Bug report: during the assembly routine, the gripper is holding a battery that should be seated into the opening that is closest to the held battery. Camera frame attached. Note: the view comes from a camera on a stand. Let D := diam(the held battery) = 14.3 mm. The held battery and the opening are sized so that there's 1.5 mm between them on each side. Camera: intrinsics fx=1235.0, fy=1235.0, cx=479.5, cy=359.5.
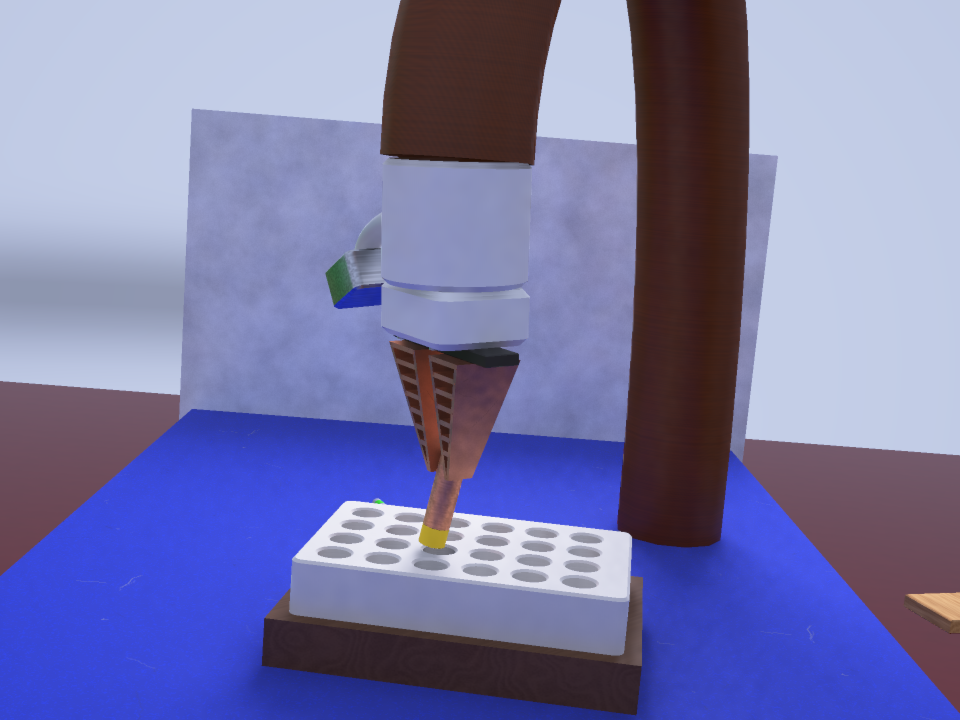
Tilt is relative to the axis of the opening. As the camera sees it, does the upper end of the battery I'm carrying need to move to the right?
No
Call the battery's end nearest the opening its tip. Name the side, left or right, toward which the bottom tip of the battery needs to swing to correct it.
right
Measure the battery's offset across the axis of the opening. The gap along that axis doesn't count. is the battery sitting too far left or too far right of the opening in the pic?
too far left
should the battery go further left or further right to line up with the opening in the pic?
further right
